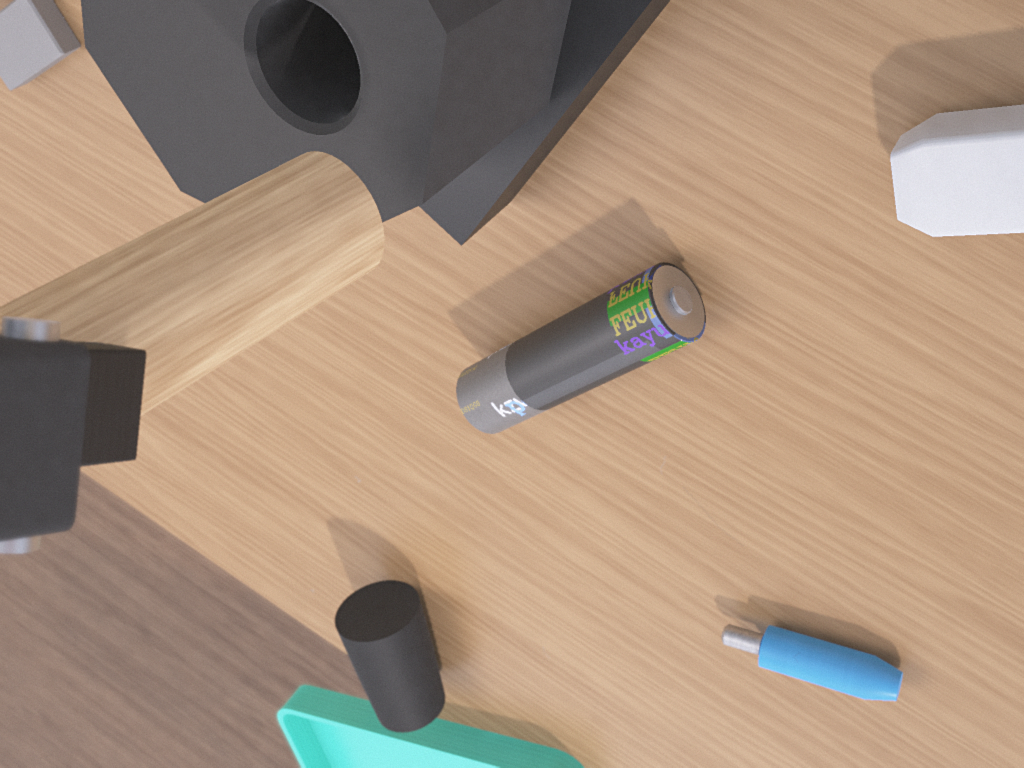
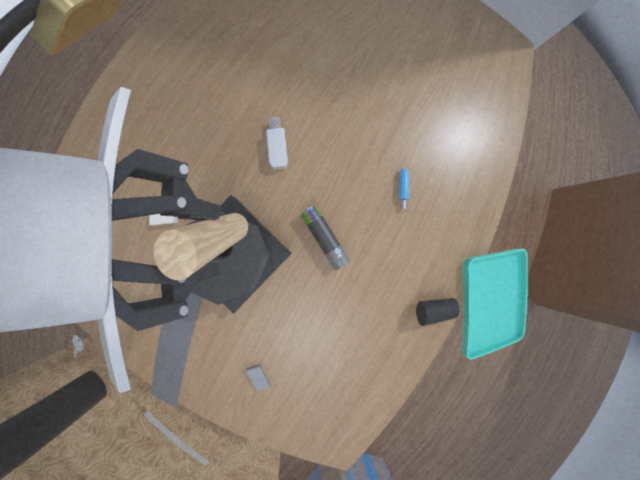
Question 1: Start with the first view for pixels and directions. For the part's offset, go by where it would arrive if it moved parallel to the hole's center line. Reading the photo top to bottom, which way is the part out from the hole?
Toward the bottom

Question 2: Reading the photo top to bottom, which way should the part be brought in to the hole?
Toward the top

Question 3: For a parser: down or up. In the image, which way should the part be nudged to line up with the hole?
up

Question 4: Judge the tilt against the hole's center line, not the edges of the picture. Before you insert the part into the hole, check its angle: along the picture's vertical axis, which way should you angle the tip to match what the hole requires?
Up

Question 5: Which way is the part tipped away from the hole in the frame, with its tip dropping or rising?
dropping

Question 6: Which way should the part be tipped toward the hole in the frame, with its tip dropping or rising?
rising

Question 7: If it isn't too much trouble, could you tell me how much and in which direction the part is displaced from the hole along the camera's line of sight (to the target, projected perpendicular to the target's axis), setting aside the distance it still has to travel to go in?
5.3 mm toward the camera

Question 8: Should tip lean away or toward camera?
away

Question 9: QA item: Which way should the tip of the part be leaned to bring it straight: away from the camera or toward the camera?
The tip should be leaned 8.4° away from the camera.

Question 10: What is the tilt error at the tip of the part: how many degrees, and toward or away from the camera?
8.4° toward the camera
